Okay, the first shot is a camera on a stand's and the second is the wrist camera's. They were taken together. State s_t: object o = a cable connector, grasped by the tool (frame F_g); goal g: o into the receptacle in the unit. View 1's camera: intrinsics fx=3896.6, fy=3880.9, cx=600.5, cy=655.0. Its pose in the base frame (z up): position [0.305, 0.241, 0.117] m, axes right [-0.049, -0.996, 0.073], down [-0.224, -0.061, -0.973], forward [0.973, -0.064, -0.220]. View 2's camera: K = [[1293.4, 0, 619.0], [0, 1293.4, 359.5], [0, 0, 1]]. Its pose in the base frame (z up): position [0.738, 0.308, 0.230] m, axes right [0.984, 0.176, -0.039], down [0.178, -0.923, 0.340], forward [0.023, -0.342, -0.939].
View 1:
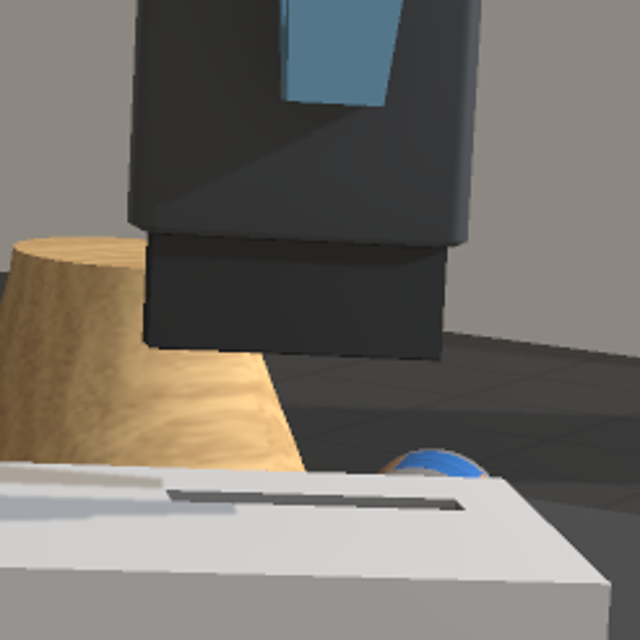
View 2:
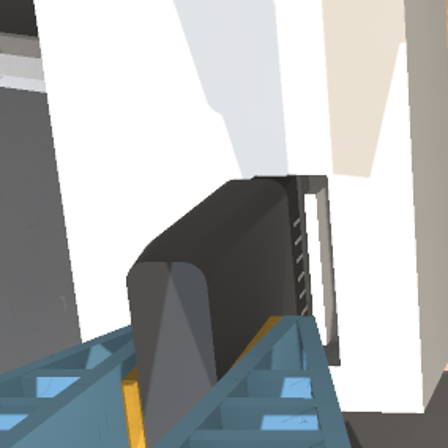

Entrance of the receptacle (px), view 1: (315, 500)
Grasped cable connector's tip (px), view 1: (291, 352)
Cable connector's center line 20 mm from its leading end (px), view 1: (302, 153)
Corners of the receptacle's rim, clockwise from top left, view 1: (165, 489), (455, 499), (466, 510), (171, 501)
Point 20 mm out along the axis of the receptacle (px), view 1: (327, 305)
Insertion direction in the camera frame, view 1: [-0.07, 0.97, 0.22]
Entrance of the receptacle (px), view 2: (314, 272)
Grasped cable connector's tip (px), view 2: (284, 280)
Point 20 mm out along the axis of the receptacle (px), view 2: (276, 313)
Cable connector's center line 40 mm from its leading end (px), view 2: (201, 383)
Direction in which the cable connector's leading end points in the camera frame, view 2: [-0.01, -0.34, 0.94]
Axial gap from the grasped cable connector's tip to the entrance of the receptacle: 15 mm
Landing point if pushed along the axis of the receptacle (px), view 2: (313, 251)
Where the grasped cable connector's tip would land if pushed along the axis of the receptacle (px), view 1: (283, 499)

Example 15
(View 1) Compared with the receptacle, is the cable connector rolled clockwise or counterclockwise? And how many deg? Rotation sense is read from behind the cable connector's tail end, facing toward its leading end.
0.0°

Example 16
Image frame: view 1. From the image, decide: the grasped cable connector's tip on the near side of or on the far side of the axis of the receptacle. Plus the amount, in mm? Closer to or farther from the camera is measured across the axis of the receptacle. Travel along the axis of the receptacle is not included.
0 mm

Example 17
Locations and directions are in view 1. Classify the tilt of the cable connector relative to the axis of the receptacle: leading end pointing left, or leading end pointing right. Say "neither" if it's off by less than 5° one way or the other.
neither

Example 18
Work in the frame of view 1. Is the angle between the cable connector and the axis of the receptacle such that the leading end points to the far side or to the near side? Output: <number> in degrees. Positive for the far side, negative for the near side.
-3.0

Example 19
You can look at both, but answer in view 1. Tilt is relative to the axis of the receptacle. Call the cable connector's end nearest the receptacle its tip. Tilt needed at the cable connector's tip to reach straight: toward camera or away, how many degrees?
Away, 3.0°

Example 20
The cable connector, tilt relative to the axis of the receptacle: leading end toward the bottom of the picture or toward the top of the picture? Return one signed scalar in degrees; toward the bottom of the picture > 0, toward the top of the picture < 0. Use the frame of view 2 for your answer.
-0.2
